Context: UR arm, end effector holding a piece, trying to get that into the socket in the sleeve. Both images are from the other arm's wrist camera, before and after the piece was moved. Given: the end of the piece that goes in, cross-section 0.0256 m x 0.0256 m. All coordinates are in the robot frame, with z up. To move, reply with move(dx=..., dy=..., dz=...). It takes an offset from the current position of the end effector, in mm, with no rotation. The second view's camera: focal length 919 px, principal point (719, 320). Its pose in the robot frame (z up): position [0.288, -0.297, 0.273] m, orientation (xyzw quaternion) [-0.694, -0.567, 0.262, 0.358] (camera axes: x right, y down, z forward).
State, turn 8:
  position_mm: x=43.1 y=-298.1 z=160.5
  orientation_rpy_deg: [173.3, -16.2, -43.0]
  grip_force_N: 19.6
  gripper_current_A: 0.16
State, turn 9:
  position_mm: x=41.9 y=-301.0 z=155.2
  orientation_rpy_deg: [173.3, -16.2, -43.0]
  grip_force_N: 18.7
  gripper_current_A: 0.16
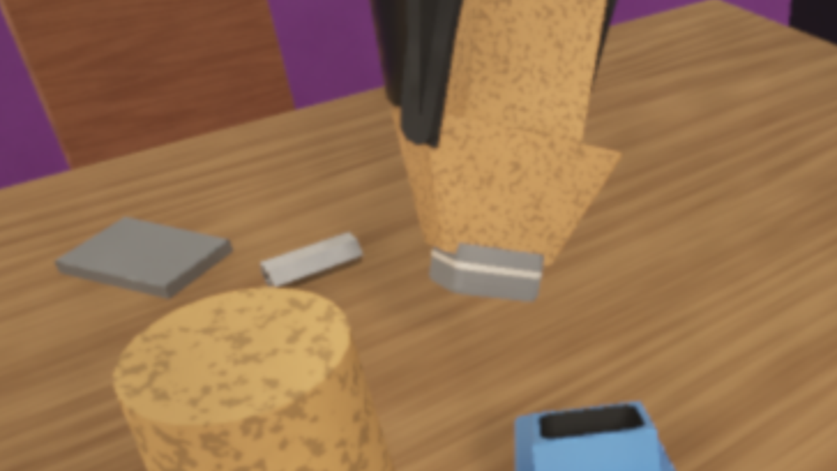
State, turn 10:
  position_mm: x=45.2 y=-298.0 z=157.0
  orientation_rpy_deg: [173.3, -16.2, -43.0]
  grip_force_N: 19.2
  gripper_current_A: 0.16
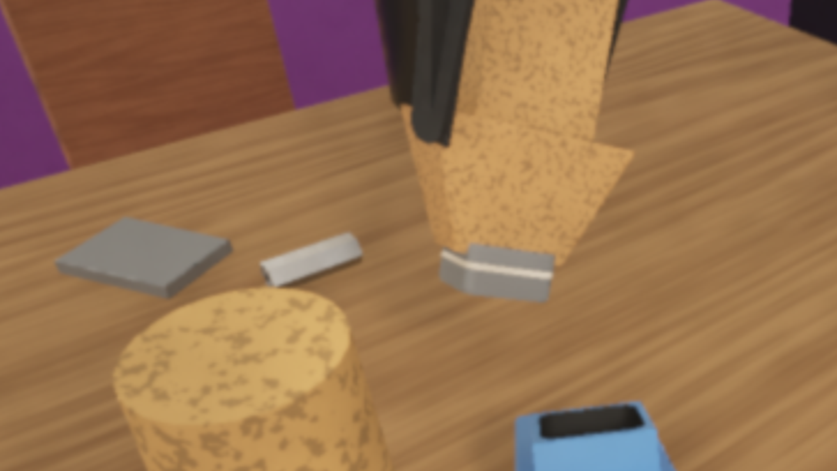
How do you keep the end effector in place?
move(dx=0.0, dy=0.0, dz=0.0)
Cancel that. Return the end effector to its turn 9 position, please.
move(dx=-3.3, dy=-3.0, dz=-1.8)
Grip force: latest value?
19.2 N
